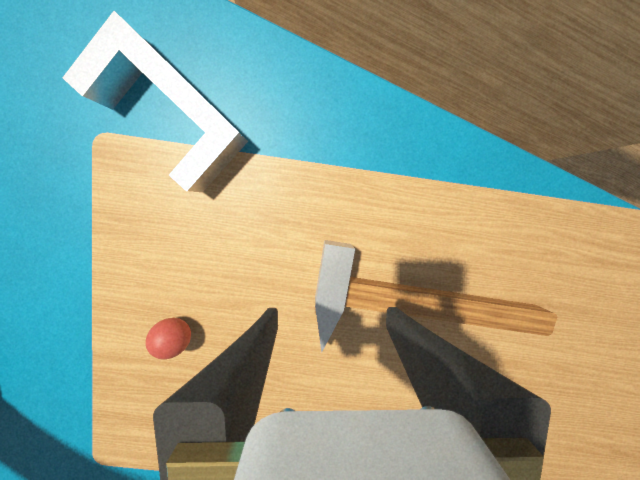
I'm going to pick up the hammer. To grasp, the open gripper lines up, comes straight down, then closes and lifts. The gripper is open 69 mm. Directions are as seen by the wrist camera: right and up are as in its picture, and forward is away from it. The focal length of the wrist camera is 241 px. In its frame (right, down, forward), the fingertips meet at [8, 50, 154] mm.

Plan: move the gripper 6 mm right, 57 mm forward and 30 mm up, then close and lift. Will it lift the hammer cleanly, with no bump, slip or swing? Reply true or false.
true

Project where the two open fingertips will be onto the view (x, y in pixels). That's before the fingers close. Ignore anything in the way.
[295, 262] and [374, 262]
